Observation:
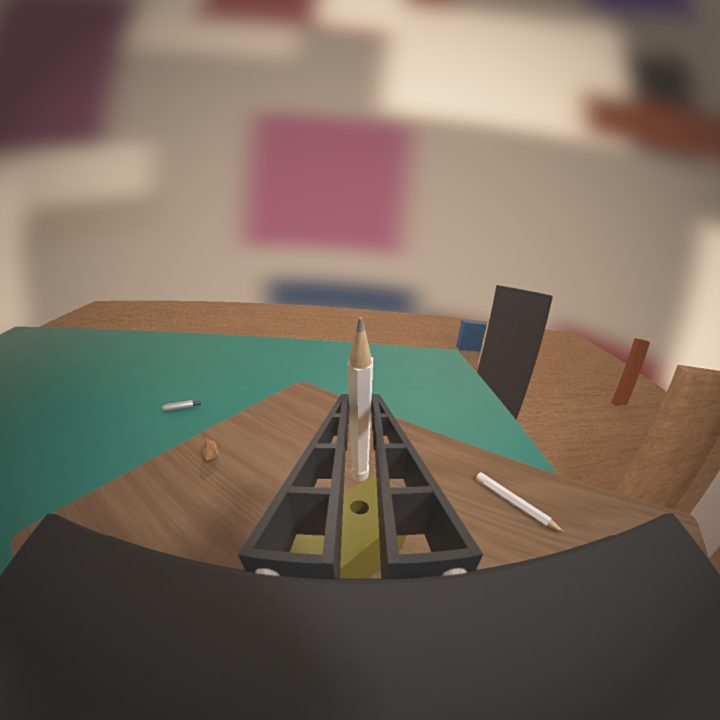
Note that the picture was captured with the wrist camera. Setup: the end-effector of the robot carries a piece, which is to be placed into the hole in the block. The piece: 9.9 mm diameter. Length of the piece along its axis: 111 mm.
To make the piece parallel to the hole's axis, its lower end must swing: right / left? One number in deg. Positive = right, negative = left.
-3.1
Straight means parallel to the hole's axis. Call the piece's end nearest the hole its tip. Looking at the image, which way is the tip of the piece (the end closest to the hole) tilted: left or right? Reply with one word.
right
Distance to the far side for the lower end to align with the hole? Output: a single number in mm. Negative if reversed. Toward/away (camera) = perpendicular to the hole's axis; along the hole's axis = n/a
2.4
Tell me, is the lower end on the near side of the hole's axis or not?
yes
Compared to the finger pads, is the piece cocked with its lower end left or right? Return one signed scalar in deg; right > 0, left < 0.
0.0
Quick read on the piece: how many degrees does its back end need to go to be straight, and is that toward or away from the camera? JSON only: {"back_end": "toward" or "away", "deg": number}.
{"back_end": "away", "deg": 20.3}
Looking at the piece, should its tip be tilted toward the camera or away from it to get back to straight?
toward
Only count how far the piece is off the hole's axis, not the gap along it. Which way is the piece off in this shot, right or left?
It's off to the left.
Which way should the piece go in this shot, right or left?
It should go right.
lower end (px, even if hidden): (360, 474)
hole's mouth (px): (359, 507)
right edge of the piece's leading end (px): (366, 475)
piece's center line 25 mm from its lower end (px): (360, 453)
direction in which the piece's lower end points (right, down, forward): [0.00, 0.73, 0.68]
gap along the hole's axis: 32.9 mm
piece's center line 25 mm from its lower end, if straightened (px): (364, 441)
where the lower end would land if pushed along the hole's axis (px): (355, 509)
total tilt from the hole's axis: 20.5°
